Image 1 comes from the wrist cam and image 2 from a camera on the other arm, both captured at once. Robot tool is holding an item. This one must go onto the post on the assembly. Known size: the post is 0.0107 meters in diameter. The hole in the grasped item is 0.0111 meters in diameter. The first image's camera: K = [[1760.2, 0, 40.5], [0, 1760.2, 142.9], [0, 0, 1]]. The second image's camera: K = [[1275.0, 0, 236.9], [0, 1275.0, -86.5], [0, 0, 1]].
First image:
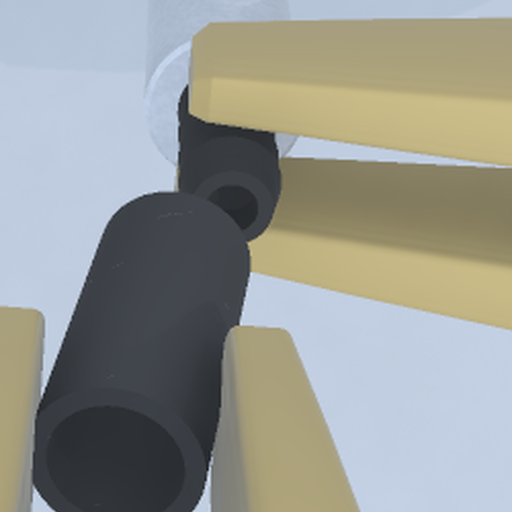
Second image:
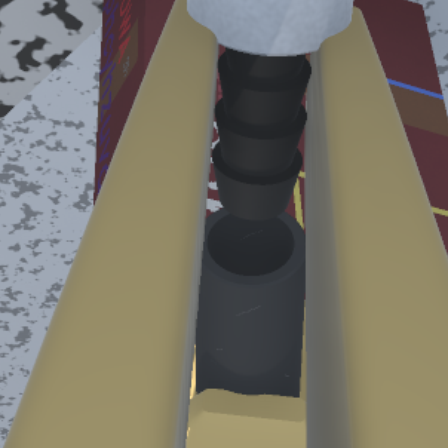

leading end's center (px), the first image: (175, 257)
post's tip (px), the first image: (231, 208)
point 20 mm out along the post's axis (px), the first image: (238, 308)
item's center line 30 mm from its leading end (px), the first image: (121, 443)
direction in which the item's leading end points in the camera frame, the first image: [0.21, -0.44, 0.87]
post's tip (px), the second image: (254, 198)
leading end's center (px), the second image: (250, 242)
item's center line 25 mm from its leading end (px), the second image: (248, 370)
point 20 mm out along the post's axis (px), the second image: (243, 328)
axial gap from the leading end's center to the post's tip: 11.1 mm
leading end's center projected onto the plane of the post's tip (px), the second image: (256, 169)
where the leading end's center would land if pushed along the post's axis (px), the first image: (174, 204)
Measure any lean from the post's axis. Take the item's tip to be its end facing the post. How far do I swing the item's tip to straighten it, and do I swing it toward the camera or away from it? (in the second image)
8.2°, away from the camera
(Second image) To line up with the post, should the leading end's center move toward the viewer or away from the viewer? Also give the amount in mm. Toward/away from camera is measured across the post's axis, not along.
toward, 5.7 mm
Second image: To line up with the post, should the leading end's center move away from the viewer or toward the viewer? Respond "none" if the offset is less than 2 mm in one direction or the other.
toward
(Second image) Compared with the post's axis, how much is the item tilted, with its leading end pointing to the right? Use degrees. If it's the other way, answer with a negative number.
-2.5
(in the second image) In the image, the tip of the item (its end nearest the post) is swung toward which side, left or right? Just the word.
left
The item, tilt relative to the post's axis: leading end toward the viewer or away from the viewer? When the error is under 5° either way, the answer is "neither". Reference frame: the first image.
neither
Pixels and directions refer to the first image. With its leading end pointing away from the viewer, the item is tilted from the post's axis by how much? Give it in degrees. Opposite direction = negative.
-1.5
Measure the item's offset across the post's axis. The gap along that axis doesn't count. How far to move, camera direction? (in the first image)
0.7 mm away from the camera.
